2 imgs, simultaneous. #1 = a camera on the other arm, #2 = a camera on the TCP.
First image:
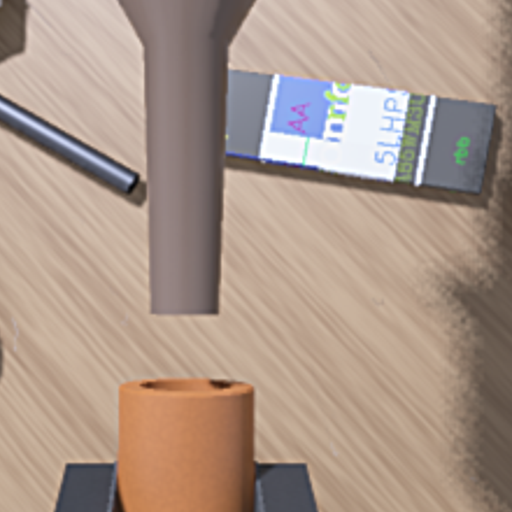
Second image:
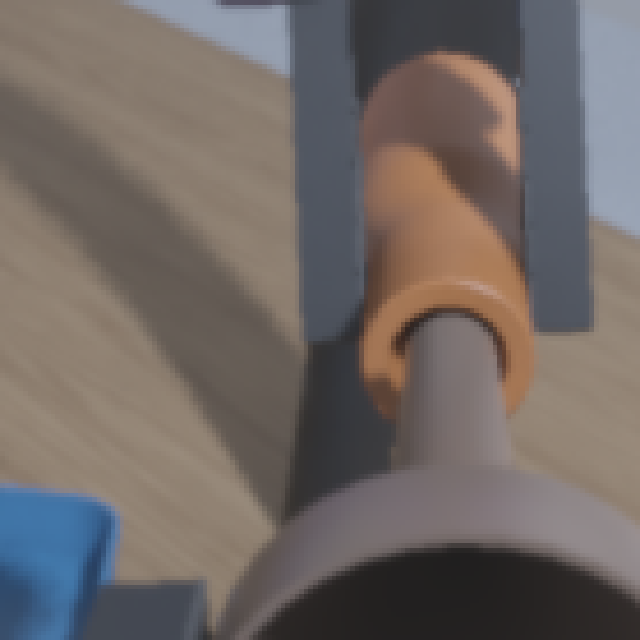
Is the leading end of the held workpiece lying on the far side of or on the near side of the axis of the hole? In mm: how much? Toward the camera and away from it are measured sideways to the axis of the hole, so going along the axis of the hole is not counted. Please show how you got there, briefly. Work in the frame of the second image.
The second image: leading end at (450, 357), hole at (448, 362)
The first image: leading end at (184, 314), hole at (186, 385)
Let g be the gap along the axis, d the offset away from the second image's camera, and s the offset to the right in the second image
s ≈ 0.3 mm
In the second image it looks -0.5 mm out along the axis: 0.41 g + 0.91 d = -0.5
In the first image it looks 10.2 mm out along the axis: 0.99 g + 0.11 d = 10.2
Solving: g = 10.9 mm, d = -5.5 mm
=> Near side, 5.5 mm
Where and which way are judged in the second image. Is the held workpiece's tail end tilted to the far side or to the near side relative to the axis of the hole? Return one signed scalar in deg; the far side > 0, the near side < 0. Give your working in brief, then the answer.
If it were straight, the held workpiece would be seen about 24° from end-on
It's seen about 24° from end-on
Its tail end leans 24 - 24 = 0°
=> 0
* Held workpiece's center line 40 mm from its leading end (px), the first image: (186, 42)
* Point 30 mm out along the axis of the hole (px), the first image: (188, 188)
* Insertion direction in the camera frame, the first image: [-0.01, 1.00, -0.03]
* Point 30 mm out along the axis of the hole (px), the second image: (451, 484)
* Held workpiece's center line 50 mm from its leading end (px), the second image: (457, 602)
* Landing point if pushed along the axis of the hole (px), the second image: (449, 319)
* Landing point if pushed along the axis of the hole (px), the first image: (184, 389)
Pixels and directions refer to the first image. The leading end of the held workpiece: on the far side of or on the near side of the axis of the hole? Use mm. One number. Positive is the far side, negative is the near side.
-5.5
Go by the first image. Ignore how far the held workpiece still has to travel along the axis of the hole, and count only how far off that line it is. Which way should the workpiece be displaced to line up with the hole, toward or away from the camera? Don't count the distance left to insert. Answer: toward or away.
away
